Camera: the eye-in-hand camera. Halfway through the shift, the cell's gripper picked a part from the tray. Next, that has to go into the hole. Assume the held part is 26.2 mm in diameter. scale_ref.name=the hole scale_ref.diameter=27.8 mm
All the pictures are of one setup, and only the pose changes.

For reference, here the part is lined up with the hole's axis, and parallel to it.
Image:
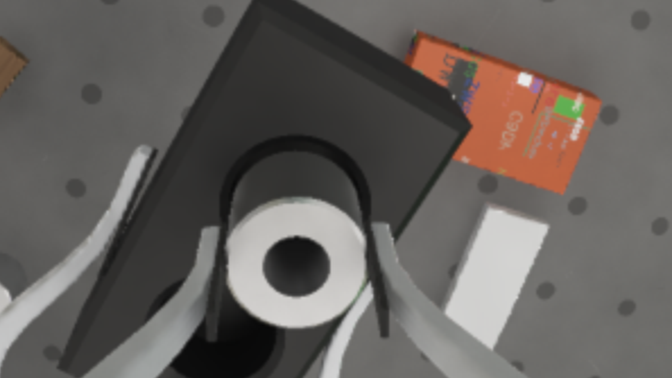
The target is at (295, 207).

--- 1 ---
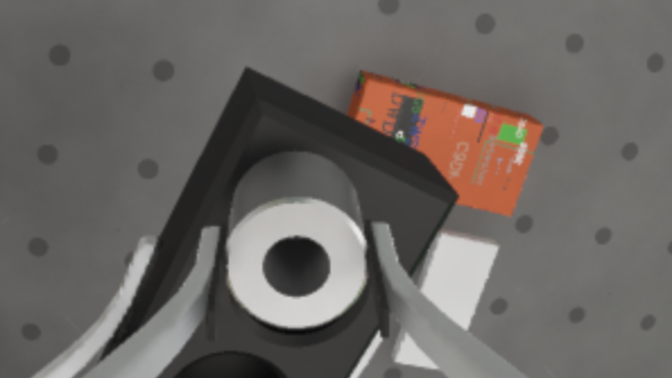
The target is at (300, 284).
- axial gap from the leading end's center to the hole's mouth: 6.8 mm

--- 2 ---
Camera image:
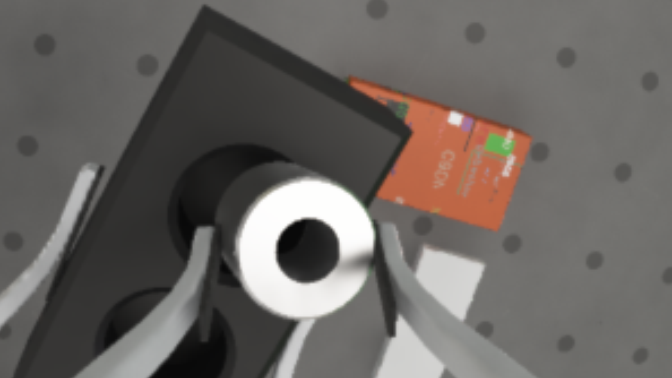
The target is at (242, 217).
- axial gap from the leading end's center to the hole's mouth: 4.7 mm
